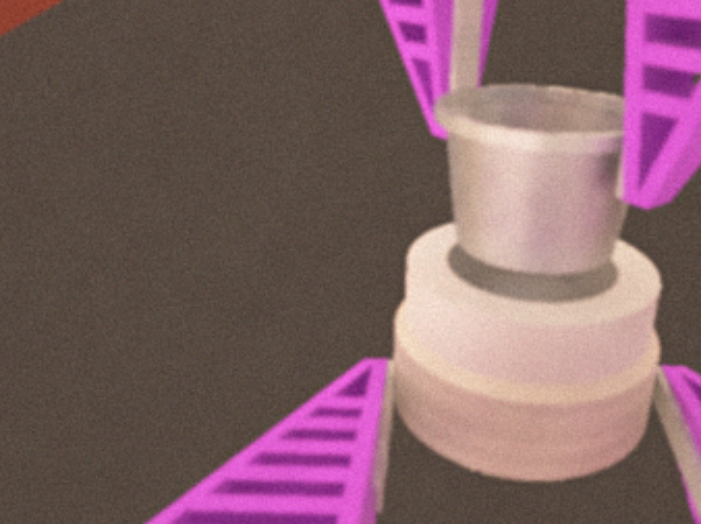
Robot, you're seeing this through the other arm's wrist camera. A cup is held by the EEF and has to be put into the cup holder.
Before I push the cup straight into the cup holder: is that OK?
Yes. It's lined up and straight, so slide it straight in.
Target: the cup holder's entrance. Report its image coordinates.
[531, 262]
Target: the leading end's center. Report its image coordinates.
[533, 239]
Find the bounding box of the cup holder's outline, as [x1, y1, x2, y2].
[446, 229, 619, 303]
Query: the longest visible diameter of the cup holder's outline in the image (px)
173 px
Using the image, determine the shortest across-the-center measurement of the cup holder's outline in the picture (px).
71 px
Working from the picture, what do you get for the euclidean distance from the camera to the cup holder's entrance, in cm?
10.2 cm
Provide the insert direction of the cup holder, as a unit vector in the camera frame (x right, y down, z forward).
[-0.05, 0.93, 0.36]
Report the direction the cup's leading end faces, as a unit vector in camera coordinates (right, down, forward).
[-0.05, 0.93, 0.36]
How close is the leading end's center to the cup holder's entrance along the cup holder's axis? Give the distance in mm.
3.6 mm
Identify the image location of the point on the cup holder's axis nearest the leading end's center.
[533, 239]
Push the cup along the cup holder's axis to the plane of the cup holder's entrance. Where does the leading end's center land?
[531, 262]
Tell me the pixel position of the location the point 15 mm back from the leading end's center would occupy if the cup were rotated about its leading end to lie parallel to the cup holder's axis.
[544, 138]
